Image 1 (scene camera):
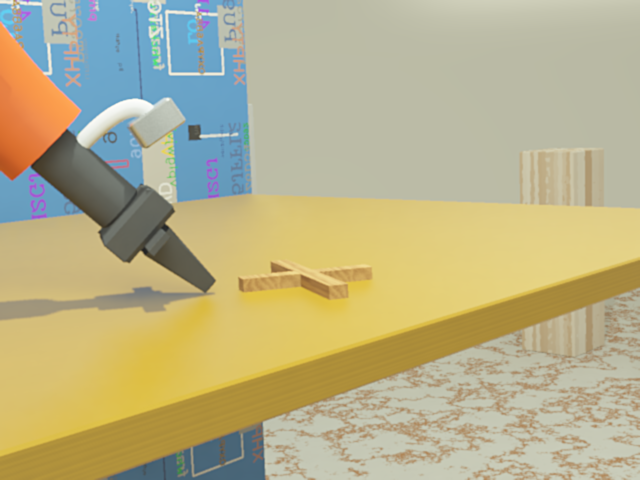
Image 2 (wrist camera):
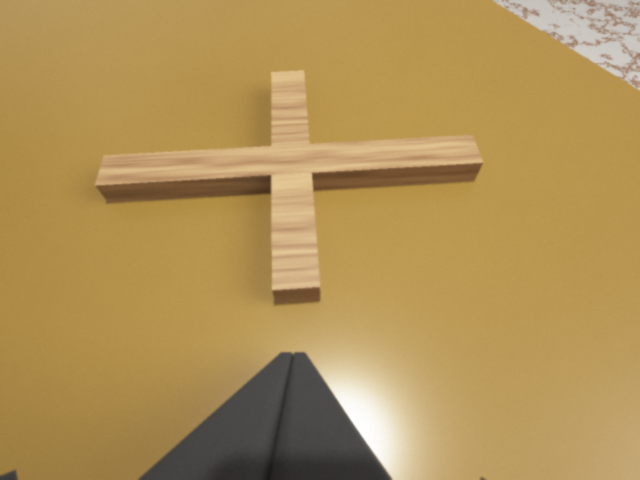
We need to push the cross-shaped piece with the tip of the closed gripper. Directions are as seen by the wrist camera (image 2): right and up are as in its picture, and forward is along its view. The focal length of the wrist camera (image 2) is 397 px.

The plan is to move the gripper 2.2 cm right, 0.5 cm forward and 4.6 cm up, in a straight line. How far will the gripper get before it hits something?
All the way

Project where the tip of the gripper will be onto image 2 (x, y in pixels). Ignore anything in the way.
(362, 224)
